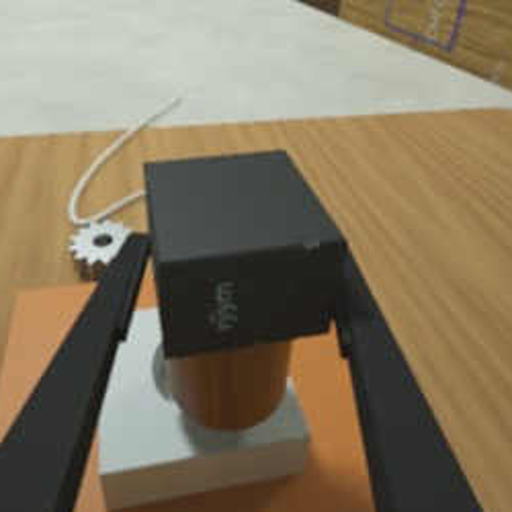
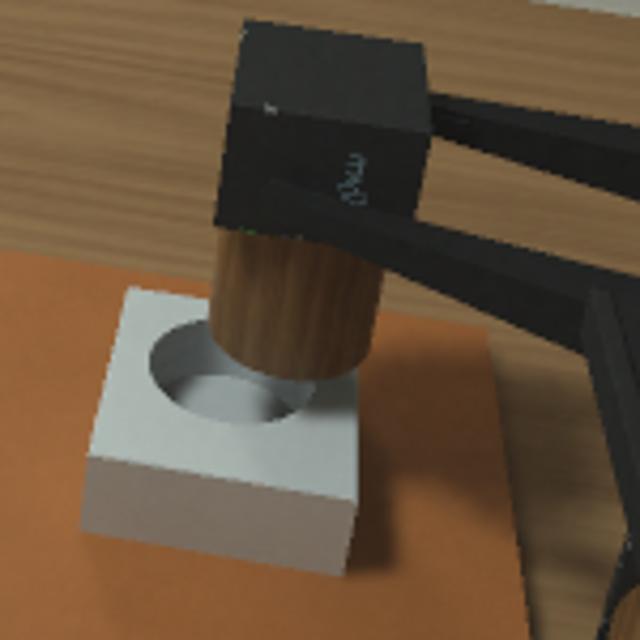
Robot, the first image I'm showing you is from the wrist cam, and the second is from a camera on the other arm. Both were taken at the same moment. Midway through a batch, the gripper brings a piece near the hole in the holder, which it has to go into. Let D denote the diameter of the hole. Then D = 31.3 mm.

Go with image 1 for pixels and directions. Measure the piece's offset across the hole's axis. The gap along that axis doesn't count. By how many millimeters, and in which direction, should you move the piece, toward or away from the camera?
8.4 mm away from the camera
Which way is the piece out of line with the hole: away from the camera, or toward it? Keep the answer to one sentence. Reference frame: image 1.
It is out of line toward the camera.
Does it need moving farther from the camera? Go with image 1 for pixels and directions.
Yes.
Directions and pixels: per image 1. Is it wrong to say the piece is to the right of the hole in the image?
No
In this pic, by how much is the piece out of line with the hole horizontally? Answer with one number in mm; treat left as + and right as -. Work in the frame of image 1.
-5.2 mm
